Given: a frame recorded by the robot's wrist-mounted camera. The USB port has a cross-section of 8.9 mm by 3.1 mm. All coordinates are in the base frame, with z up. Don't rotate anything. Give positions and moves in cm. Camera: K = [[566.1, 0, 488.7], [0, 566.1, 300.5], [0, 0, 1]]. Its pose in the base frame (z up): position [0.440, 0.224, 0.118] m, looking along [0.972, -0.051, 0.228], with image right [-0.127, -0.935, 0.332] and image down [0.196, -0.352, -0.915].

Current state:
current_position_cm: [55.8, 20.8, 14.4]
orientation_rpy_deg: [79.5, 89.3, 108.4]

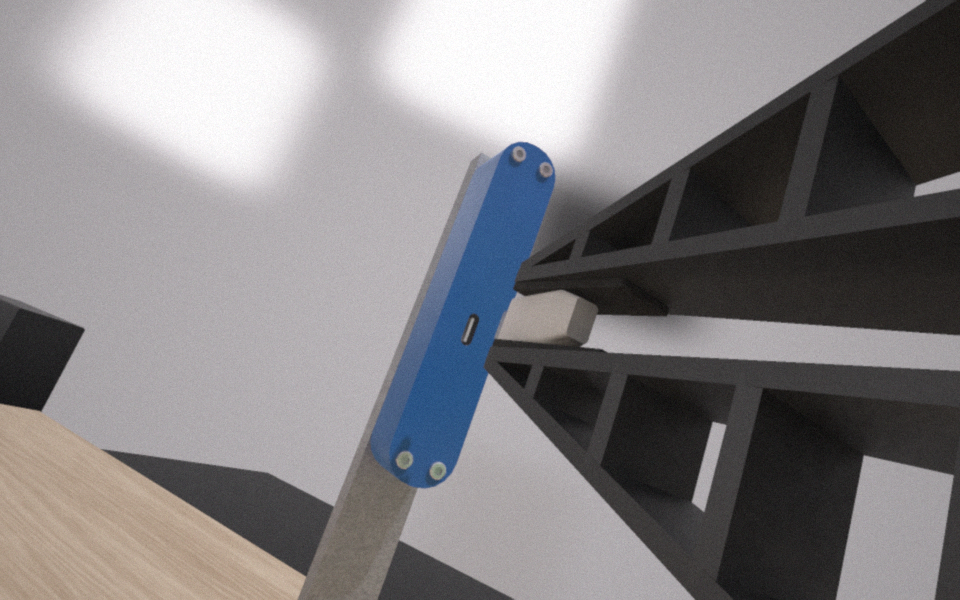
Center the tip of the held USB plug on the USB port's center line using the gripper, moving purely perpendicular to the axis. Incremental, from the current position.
[0.0, 0.0, 0.0]
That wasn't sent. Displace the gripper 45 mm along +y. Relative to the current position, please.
[0.0, 4.5, 0.0]
